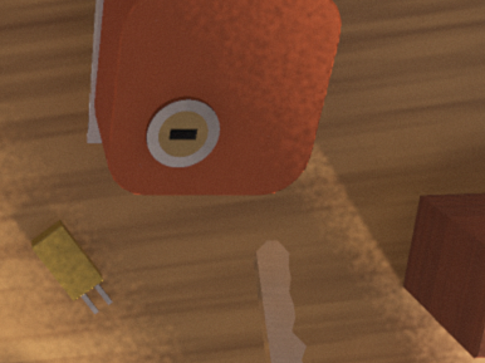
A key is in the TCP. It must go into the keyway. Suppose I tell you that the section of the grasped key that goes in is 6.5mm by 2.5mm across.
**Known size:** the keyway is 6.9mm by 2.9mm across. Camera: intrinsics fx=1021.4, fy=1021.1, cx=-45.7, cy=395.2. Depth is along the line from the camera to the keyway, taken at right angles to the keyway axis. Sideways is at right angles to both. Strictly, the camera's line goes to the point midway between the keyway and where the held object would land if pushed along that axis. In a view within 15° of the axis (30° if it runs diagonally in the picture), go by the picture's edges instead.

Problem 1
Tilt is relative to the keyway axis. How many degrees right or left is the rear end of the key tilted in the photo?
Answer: 10.8° left.

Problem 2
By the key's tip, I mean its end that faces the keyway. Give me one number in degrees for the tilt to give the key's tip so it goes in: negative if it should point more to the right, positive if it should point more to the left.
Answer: +10.8°

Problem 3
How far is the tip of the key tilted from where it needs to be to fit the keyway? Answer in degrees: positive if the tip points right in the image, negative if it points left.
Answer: +10.8°

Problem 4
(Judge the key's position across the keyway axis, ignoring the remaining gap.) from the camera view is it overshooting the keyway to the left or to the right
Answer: to the right

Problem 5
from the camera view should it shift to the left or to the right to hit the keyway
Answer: to the left

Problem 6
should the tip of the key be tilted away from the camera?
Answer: yes

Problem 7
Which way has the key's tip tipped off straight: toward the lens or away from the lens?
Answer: Toward the lens, by 11.2°.

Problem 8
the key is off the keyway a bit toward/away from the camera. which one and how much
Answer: toward, 11.6 mm
